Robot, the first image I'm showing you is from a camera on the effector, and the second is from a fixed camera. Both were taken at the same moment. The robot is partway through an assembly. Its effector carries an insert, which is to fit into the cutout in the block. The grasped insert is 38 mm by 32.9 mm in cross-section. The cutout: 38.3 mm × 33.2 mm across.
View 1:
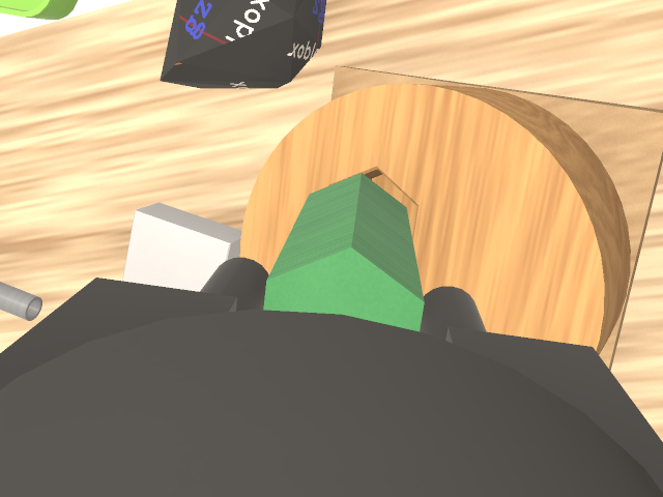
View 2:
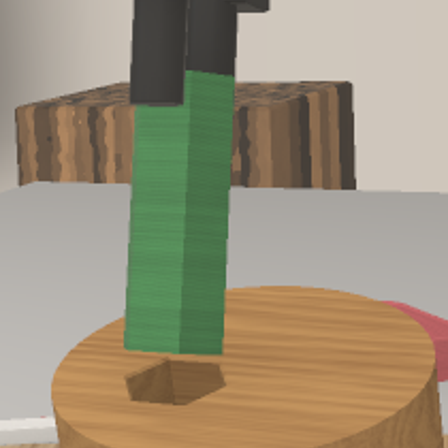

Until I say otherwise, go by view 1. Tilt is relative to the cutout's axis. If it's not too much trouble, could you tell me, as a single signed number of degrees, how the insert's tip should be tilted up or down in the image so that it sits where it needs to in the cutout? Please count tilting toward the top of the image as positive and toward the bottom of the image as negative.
-12°
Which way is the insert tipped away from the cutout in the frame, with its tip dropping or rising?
rising
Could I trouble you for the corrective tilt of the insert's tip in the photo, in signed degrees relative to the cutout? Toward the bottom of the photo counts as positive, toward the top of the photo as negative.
+12°
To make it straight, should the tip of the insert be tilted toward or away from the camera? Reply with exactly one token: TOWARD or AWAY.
TOWARD
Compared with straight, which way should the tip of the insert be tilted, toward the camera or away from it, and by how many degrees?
Toward the camera, 23°
